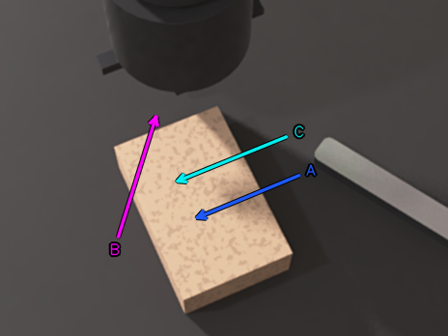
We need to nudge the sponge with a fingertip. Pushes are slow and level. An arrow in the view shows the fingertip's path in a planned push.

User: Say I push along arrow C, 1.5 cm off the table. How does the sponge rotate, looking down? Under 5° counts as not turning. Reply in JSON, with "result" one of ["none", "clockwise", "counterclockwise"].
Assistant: {"result": "counterclockwise"}
